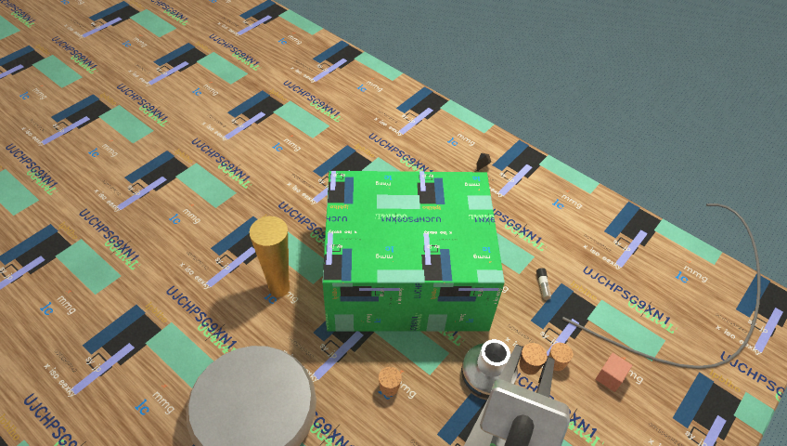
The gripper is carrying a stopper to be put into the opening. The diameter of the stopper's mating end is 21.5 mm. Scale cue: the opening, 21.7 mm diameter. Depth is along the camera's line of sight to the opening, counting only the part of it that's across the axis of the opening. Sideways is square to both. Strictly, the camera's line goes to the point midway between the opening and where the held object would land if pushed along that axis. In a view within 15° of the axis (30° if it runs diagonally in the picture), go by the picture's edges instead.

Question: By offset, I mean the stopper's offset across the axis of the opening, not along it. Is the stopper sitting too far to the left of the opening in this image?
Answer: No
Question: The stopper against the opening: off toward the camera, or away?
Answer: toward the camera
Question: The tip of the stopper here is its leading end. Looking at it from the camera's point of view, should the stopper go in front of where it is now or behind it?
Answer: behind
